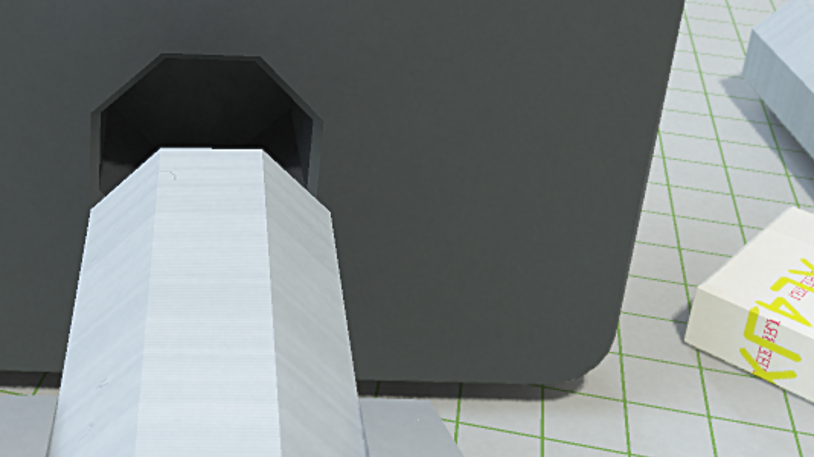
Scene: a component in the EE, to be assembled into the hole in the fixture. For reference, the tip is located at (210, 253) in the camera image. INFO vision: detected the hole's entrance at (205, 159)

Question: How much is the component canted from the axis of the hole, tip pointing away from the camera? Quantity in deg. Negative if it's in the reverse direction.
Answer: 0

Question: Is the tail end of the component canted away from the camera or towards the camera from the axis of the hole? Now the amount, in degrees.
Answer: 0°

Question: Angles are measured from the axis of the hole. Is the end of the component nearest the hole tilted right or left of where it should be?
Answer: right

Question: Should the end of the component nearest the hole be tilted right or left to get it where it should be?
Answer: left

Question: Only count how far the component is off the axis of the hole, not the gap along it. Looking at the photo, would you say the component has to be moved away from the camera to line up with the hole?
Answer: Yes

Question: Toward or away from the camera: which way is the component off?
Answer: Toward the camera

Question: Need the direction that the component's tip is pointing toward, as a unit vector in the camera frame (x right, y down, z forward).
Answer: [0.00, -0.40, 0.92]

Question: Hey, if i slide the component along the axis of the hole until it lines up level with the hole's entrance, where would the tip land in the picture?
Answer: (205, 149)

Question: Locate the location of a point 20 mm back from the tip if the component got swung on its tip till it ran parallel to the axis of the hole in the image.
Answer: (217, 427)

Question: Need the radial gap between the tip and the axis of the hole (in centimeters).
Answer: 0.10 cm

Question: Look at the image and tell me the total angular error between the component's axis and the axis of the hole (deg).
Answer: 2°
